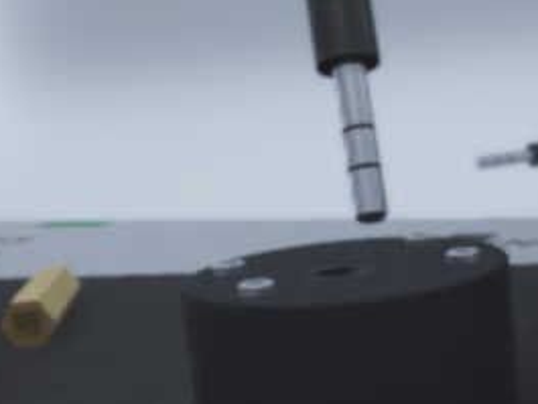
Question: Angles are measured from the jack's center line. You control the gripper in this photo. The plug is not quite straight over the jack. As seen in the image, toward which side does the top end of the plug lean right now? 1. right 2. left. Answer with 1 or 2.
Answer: 2

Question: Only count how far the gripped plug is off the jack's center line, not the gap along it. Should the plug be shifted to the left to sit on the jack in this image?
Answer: Yes

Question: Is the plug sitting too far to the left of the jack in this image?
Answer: No

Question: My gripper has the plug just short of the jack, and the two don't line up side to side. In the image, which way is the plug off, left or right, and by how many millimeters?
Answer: Right, 7.0 mm

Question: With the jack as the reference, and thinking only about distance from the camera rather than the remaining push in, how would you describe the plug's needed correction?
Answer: Closer to the camera

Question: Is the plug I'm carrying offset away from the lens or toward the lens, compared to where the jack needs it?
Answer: It's offset away from the lens.

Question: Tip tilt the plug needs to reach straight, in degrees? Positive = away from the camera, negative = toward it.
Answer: +24°

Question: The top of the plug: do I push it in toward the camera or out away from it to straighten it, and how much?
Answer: In toward the camera, 24 degrees
